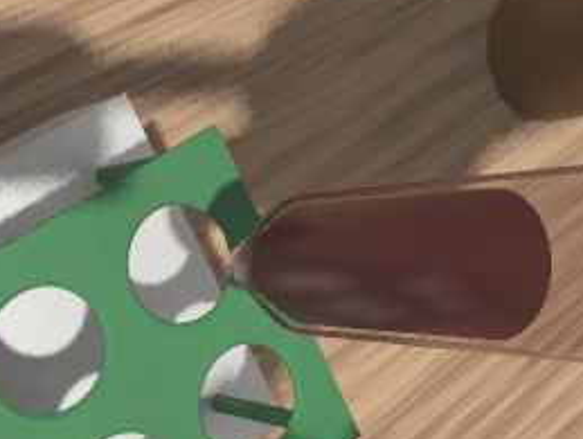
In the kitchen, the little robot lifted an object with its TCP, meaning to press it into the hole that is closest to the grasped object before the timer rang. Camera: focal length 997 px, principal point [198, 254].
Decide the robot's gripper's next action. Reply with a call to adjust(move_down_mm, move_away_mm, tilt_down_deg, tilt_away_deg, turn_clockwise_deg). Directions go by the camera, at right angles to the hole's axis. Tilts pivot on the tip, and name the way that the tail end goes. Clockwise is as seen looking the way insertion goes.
adjust(-0.2, -0.1, 0, 0, 0)
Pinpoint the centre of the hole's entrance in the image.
[183, 263]
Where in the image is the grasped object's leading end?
[241, 264]
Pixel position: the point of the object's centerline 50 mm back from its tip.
[421, 264]
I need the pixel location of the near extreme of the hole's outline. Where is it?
[130, 263]
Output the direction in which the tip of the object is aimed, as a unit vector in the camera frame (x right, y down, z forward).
[-0.51, 0.01, 0.86]
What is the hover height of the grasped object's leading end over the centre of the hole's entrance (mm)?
22.3 mm
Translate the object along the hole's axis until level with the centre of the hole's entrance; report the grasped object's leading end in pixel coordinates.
[184, 264]
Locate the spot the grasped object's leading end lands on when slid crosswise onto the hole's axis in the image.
[240, 263]
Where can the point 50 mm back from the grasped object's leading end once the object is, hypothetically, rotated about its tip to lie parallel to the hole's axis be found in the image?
[421, 264]
